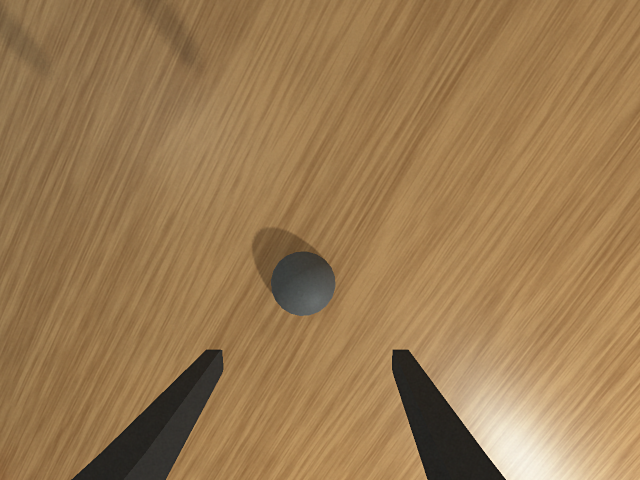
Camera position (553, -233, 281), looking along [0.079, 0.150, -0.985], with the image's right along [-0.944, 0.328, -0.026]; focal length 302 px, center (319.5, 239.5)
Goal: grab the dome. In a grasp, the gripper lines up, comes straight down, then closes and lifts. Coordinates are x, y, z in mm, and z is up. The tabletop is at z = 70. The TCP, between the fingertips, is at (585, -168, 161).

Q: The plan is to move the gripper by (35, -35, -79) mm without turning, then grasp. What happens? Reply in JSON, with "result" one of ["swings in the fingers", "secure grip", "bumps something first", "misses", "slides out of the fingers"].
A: {"result": "bumps something first"}
